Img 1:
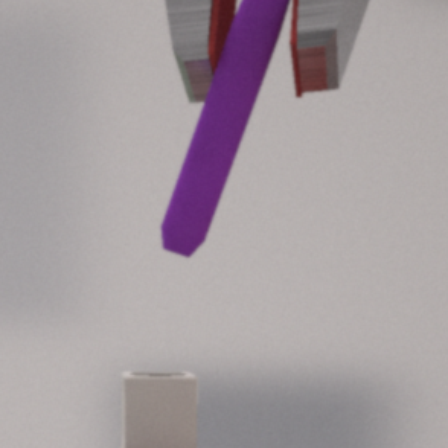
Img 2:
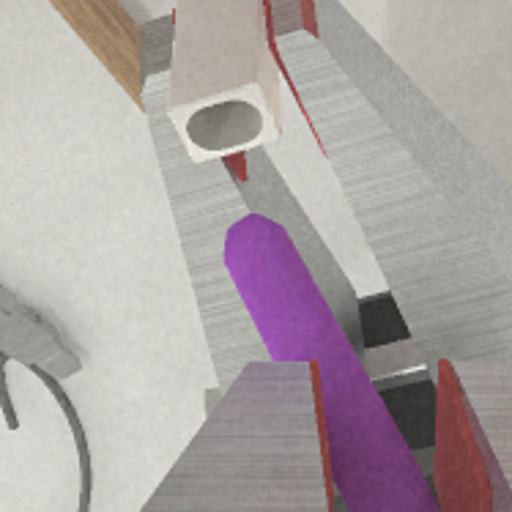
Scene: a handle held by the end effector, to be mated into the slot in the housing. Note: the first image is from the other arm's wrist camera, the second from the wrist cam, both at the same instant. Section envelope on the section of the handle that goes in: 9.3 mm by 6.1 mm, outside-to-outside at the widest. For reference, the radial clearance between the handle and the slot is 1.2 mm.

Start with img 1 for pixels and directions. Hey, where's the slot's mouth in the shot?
[158, 374]
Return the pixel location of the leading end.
[175, 253]
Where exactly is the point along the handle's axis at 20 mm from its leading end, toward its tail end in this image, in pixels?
[210, 156]
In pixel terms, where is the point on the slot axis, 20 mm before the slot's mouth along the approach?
[158, 275]
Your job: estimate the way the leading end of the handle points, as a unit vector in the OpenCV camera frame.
[-0.32, 0.93, 0.20]
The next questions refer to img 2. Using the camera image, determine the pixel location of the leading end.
[244, 227]
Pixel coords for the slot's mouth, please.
[224, 125]
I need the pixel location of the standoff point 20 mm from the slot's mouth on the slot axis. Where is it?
[222, 214]
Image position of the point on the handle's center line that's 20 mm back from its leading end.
[299, 330]
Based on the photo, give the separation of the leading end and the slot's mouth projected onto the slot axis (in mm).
24.4
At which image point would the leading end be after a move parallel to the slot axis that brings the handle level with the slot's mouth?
[245, 117]
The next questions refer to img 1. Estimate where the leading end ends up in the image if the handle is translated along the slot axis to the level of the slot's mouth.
[174, 373]
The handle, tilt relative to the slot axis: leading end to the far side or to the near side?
far side
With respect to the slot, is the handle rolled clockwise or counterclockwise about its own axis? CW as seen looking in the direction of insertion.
counterclockwise
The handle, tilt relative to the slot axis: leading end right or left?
left
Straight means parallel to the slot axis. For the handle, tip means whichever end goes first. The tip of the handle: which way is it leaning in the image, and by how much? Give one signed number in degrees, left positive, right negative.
19.3°
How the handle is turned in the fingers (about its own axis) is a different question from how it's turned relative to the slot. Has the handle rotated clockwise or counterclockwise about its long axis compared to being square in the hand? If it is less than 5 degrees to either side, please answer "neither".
counterclockwise
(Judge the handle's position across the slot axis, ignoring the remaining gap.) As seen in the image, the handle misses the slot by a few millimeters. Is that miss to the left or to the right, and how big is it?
To the right, 3.4 mm
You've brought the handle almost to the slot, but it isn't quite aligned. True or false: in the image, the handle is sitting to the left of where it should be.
False
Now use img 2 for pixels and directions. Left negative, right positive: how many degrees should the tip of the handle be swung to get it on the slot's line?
20.3°
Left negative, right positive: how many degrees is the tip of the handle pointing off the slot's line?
-20.3°
